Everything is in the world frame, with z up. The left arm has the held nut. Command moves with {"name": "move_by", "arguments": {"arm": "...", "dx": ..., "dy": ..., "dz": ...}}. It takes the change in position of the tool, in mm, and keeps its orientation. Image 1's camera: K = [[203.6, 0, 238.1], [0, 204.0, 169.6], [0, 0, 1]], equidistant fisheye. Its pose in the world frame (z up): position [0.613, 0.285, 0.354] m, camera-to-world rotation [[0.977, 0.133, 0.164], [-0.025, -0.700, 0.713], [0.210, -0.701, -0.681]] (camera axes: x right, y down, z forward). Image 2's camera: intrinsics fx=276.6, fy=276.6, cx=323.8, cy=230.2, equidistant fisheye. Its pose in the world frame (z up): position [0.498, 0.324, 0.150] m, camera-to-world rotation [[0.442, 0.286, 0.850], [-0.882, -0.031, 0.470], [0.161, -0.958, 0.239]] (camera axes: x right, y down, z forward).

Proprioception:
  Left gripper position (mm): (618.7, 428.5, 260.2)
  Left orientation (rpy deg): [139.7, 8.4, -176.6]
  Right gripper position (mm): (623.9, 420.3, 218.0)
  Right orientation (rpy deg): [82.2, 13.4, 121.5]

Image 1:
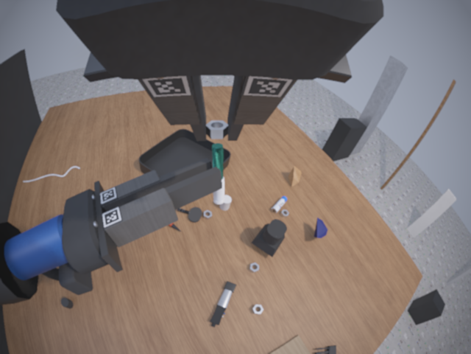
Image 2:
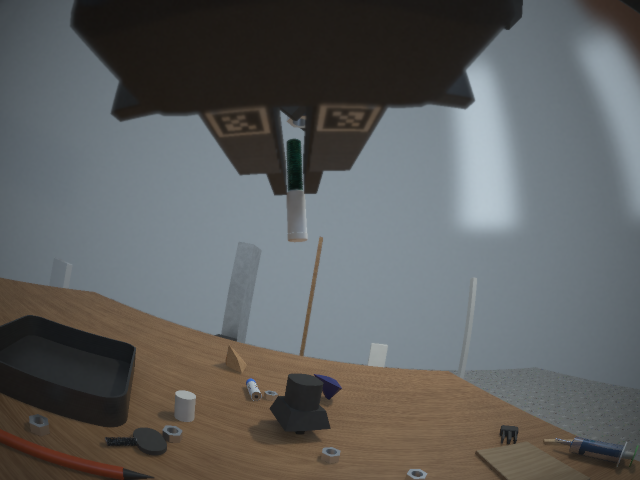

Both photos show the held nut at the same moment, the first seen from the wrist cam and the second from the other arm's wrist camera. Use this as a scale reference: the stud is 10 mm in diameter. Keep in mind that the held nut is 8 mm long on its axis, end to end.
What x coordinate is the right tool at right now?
623.9
